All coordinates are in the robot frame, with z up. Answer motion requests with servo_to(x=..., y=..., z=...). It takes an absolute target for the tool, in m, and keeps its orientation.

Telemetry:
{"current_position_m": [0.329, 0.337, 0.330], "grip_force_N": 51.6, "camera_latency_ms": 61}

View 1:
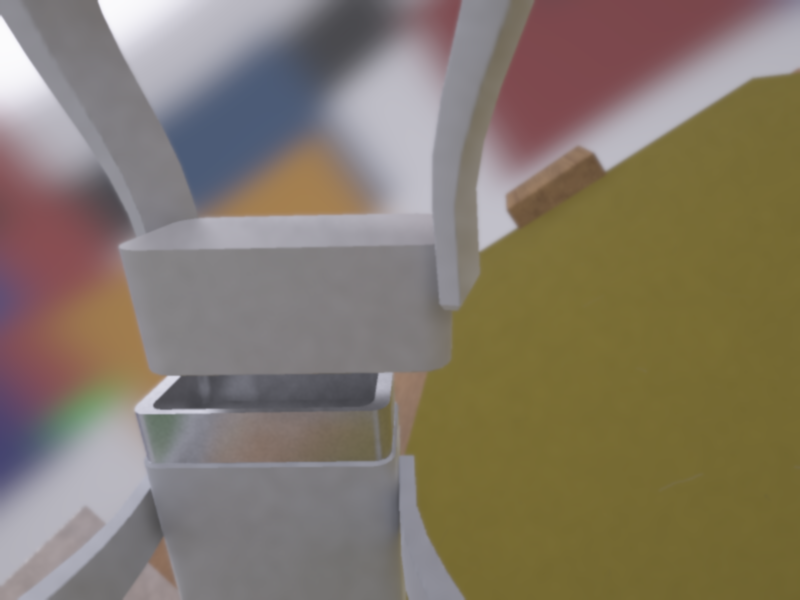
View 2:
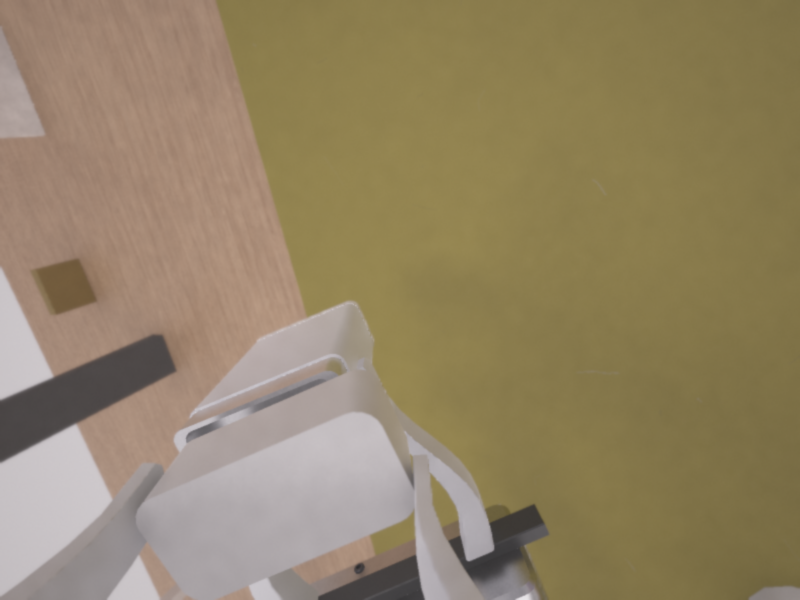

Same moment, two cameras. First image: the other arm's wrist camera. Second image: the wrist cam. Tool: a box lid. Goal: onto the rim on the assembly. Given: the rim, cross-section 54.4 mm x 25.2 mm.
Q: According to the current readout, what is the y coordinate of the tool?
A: 0.337
